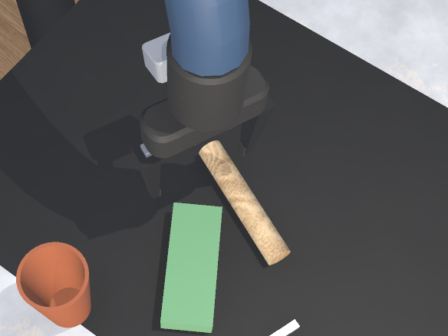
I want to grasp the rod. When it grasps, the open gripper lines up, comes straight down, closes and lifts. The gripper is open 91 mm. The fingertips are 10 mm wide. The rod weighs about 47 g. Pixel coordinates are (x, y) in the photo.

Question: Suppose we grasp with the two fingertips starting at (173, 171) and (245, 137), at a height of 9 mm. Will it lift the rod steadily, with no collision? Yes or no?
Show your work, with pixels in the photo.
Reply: Way in: clear.
The fingers overlap it by 18 mm from their tips.
Width at the pads: 25 mm
Once gripped, the pads press on it head-on.
Weight: about 47 g
Center of mass: (243, 201), 69 mm horizontally from the middle of where it's gripped
The pads can hold that.
Answer: Yes
